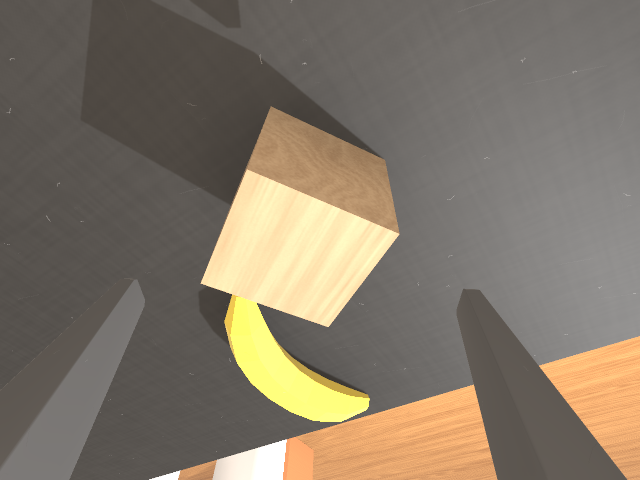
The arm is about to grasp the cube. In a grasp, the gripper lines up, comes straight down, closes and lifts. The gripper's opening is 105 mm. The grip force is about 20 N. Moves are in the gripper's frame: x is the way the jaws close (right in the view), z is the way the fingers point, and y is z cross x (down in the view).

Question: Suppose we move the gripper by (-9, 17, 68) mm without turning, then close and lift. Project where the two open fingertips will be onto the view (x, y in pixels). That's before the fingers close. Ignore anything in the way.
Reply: (186, 216) and (400, 221)

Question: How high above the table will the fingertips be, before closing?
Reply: 17 mm

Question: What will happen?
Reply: It's held firmly, and lifts cleanly.

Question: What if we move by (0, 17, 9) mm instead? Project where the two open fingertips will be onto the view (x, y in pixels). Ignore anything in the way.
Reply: (162, 305) and (443, 314)

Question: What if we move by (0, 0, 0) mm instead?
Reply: (140, 289) and (458, 299)
